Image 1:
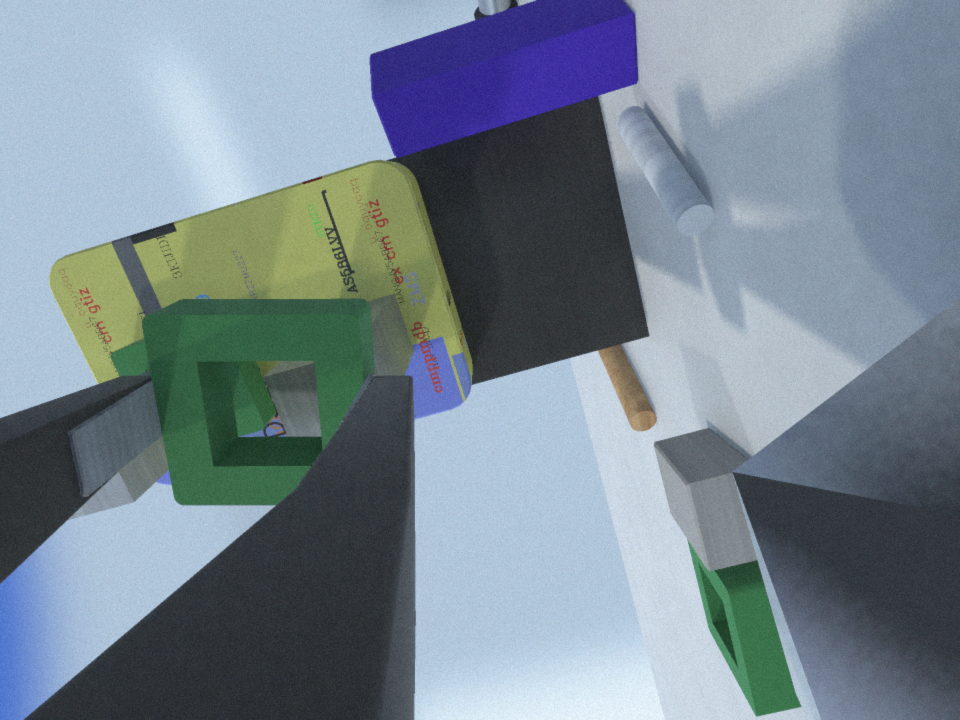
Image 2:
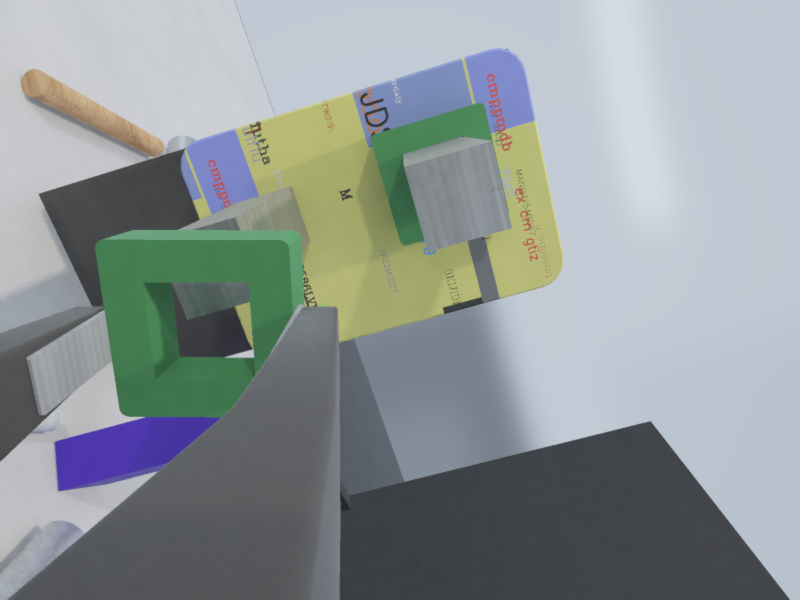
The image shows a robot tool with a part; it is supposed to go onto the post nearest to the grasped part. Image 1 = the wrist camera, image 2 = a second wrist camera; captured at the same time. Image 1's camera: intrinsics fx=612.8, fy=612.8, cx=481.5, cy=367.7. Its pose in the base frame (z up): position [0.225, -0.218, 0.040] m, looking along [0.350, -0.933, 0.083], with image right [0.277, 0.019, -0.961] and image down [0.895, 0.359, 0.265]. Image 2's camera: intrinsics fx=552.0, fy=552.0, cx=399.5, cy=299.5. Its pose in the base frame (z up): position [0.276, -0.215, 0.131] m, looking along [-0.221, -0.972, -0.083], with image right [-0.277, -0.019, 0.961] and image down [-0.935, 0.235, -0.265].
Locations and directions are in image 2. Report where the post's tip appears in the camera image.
(210, 269)
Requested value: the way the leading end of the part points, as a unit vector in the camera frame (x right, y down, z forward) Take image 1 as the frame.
[-0.01, -0.33, 0.95]
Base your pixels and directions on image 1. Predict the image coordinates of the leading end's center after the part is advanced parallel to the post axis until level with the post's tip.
(297, 374)
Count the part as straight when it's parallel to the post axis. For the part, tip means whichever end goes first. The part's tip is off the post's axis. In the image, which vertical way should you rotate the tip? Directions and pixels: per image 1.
Down
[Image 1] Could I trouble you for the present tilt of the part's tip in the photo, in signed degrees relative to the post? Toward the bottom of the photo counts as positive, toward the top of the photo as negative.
-2°
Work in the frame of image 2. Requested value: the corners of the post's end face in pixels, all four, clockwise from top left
(153, 241), (235, 217), (265, 297), (187, 319)
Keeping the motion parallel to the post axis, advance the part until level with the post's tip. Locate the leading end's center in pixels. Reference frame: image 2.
(234, 300)
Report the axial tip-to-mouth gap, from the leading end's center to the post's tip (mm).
9.3
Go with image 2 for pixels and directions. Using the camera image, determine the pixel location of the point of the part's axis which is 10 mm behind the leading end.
(204, 329)
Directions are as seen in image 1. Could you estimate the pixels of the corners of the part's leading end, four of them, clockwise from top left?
(174, 298), (370, 298), (381, 472), (203, 473)
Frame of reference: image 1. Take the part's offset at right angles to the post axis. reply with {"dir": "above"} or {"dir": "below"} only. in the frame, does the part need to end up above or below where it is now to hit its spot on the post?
{"dir": "below"}
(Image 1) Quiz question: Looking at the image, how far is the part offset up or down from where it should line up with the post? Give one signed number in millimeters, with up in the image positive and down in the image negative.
+6.9 mm
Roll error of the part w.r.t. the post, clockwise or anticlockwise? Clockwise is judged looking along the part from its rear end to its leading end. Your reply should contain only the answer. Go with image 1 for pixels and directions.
Clockwise
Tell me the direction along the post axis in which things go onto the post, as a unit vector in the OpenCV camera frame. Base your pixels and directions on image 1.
[0.00, -0.30, 0.95]
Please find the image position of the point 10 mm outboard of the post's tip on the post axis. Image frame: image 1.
(309, 425)
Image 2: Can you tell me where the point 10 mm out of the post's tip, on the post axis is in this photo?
(194, 282)
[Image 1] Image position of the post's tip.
(322, 406)
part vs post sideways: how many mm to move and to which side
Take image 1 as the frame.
4.5 mm, right
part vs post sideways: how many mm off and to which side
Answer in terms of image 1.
4.5 mm, left
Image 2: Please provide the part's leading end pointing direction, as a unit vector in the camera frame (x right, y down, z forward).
[0.01, -0.27, 0.96]
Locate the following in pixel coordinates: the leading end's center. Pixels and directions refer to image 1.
(283, 389)
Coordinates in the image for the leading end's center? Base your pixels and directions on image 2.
(221, 313)
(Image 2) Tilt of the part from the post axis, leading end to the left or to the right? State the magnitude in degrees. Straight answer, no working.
1° right
